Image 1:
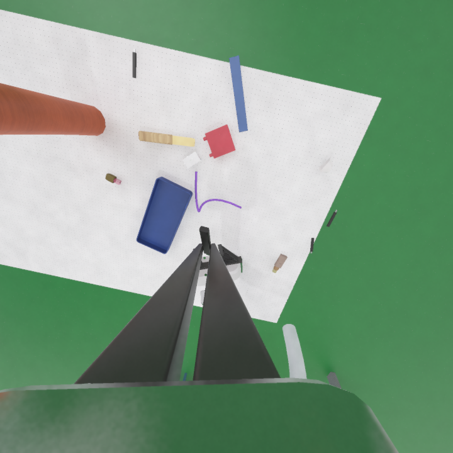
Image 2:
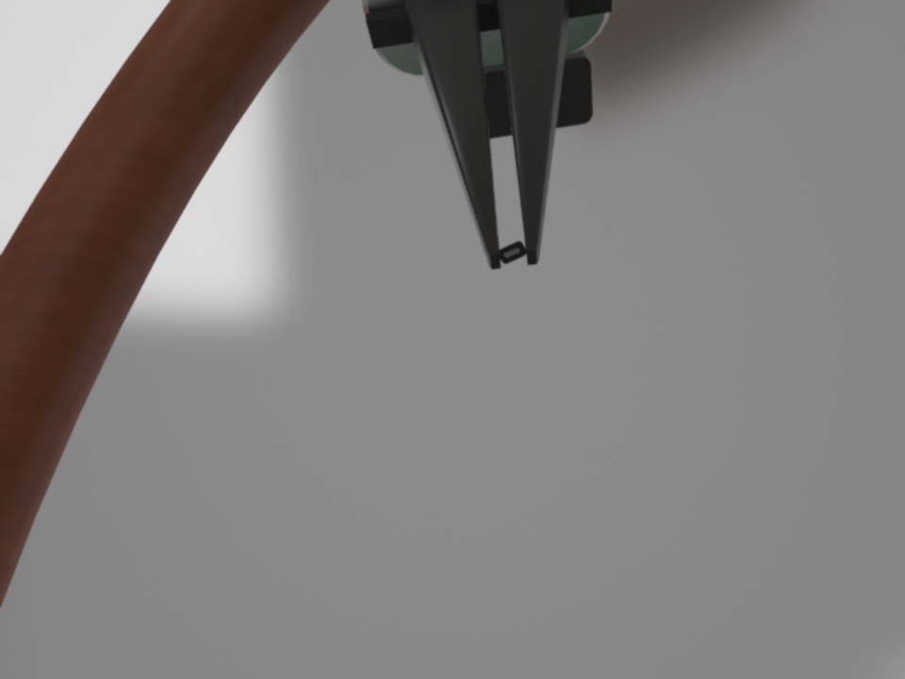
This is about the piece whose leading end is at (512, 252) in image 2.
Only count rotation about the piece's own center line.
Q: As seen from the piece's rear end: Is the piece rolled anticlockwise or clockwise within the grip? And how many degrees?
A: 17° clockwise
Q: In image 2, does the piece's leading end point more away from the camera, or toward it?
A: toward
